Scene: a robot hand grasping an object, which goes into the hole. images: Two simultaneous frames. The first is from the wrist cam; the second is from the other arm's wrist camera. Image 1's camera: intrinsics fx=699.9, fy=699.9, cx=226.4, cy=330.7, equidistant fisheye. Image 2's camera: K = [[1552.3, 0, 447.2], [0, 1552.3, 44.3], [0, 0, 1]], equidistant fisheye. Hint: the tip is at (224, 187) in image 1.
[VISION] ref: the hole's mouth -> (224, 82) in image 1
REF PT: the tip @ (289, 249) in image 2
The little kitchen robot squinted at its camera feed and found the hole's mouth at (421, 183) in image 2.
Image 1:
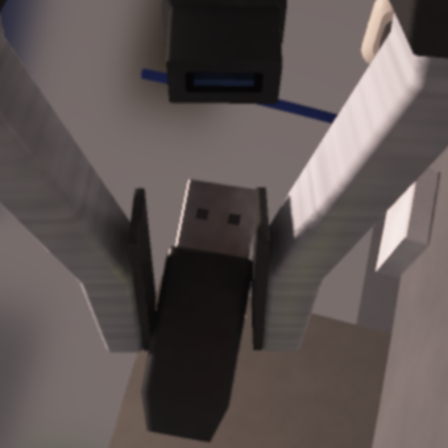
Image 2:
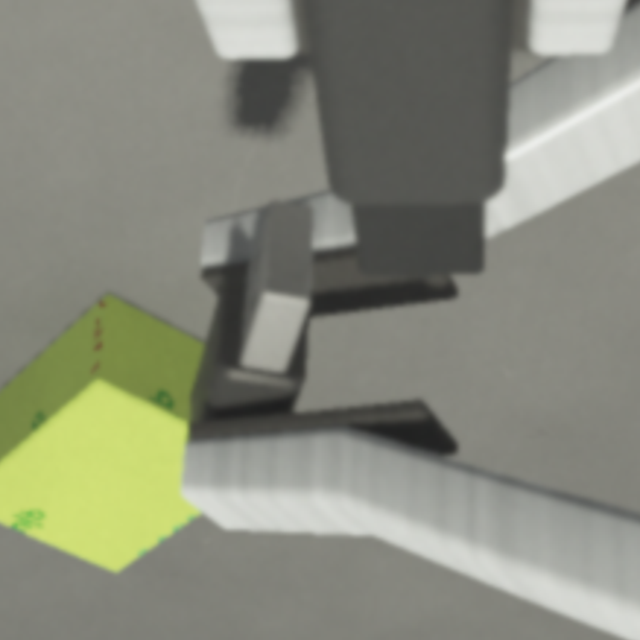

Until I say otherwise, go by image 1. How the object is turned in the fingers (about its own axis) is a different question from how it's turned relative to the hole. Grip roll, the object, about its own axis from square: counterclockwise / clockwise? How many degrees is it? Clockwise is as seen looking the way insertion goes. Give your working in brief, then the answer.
Across its tip, its midline runs from (189, 182) to (260, 193)
Square in the fingers, that would run from (189, 181) to (260, 193)
So it's rolled about 2° counterclockwise
Answer: 2° counterclockwise
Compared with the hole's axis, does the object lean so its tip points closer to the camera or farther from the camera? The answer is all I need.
Closer
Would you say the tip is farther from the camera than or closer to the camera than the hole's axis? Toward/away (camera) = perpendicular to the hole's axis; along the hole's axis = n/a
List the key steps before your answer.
Image 1: tip at (224, 187), hole at (224, 82)
Image 2: tip at (289, 249), hole at (421, 183)
Let g be the gap along the axis, d the offset away from image 1's camera, and s the offset to the right in image 1
s ≈ 0.1 mm
In image 1 it looks 17.7 mm out along the axis: 0.75 g + 0.67 d = 17.7
In image 2 it looks -12.8 mm across the axis (right is positive): -1.0 d + 0.06 s = -12.8
Solving: g = 12.2 mm, d = 12.8 mm
Answer: Farther
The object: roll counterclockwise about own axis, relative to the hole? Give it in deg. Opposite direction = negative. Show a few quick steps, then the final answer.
Across its tip, its midline runs from (189, 182) to (260, 193)
Matched to the hole, that would run from (189, 181) to (260, 193)
So it's rolled about 1° counterclockwise
Answer: 1
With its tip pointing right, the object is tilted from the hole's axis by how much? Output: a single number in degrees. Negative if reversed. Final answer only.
10
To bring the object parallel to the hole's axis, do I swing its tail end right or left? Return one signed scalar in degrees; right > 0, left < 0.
10
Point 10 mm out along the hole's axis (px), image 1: (224, 130)
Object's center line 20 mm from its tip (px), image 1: (203, 304)
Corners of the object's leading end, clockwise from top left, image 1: (188, 178), (260, 189), (259, 197), (190, 185)
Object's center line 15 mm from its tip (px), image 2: (260, 338)
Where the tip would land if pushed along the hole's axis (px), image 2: (276, 181)
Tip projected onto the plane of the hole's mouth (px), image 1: (224, 130)
